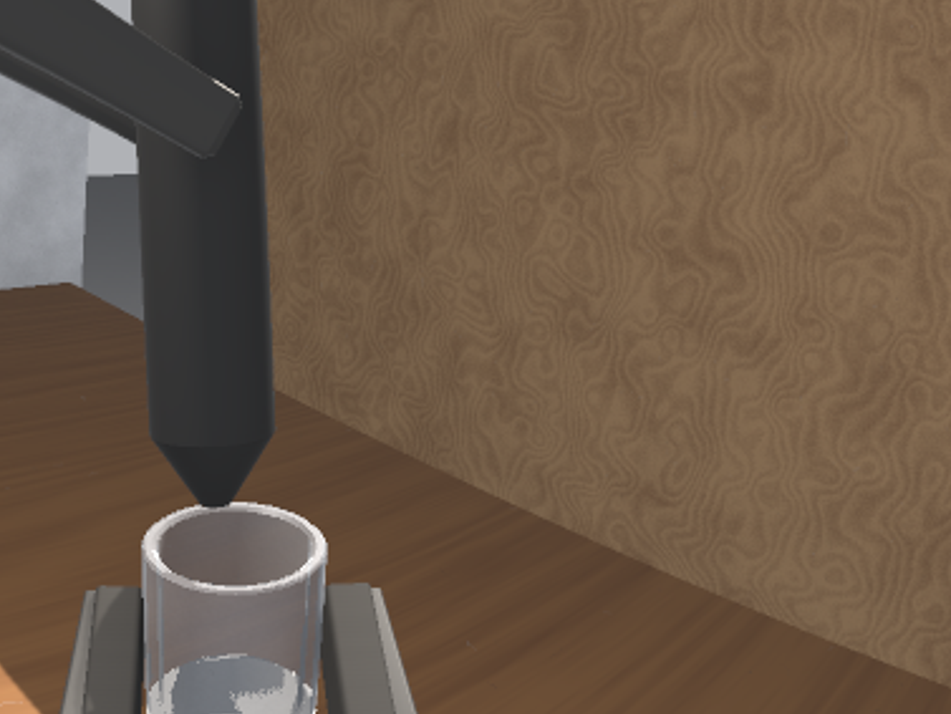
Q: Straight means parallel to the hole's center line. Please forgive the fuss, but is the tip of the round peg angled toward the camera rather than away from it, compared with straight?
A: Yes
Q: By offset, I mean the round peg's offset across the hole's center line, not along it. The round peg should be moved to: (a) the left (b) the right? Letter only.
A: b
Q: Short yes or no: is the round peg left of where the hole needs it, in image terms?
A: Yes
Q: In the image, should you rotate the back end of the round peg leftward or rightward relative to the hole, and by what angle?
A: Rightward, 2.8°
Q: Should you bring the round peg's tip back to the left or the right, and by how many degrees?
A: The left, 2.8°
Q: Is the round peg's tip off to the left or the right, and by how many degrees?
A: The right, 2.8°
